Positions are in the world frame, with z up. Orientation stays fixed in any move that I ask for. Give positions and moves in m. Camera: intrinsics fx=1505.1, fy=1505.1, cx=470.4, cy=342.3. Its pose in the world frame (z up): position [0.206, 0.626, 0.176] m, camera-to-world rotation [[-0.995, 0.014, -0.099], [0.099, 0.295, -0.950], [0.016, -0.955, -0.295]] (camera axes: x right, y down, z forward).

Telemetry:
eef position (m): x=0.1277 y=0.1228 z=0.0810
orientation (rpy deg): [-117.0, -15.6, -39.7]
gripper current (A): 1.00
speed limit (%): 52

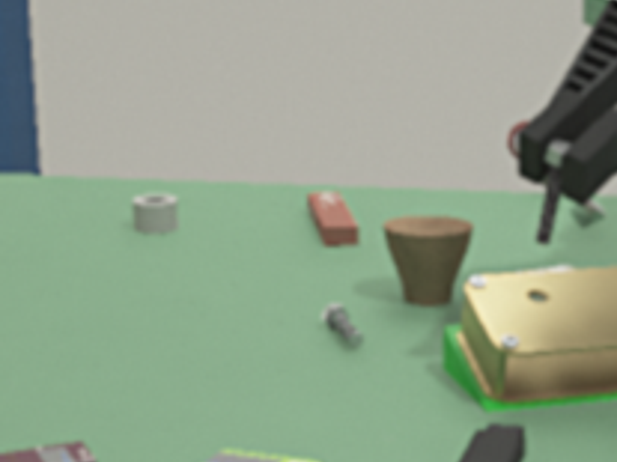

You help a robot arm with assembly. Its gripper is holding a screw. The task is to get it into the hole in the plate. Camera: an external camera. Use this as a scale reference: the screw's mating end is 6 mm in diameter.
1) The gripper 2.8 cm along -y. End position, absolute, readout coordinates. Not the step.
x=0.1277 y=0.0948 z=0.0810
